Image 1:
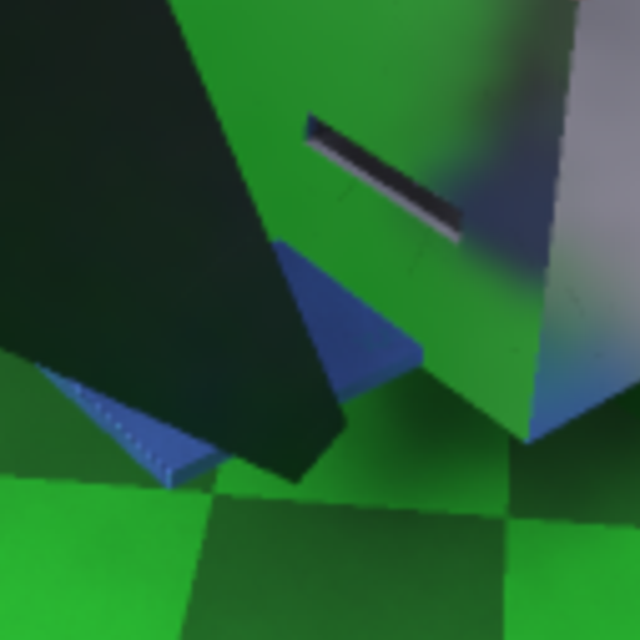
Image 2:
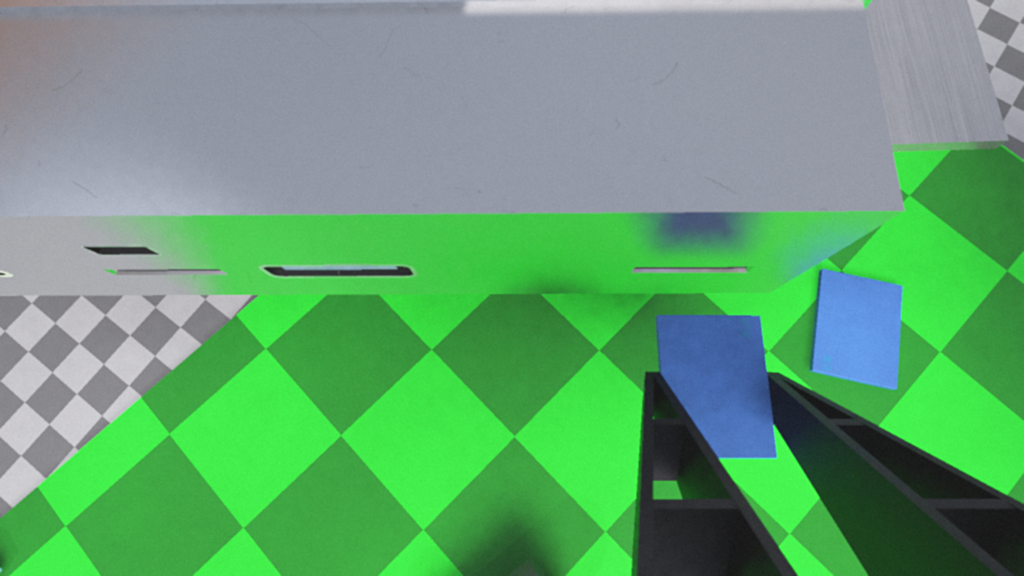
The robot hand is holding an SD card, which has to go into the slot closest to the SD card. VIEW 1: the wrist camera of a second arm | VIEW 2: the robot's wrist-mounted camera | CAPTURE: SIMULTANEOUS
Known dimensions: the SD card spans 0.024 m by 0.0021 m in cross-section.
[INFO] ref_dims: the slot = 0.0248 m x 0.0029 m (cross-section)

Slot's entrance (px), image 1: (380, 175)
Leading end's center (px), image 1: (350, 298)
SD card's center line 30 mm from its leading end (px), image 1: (113, 406)
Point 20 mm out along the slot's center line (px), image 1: (233, 235)
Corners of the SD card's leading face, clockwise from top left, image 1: (281, 237), (425, 346), (423, 362), (280, 253)
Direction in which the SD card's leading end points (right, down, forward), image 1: [0.70, -0.23, 0.67]
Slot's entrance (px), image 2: (691, 269)
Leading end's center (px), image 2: (707, 315)
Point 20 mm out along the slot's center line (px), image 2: (699, 359)
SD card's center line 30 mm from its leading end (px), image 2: (719, 448)
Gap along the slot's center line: 8 mm
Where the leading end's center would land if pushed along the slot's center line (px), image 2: (704, 281)
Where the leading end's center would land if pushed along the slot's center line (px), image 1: (408, 271)
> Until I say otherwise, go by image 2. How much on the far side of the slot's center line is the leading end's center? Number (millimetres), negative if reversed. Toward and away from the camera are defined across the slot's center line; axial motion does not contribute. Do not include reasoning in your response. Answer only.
11
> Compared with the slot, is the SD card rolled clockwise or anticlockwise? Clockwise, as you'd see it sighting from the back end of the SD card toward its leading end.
Clockwise
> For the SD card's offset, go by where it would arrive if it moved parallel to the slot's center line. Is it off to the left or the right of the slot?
right
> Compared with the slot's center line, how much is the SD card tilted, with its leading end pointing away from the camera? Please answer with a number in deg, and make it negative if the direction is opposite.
0
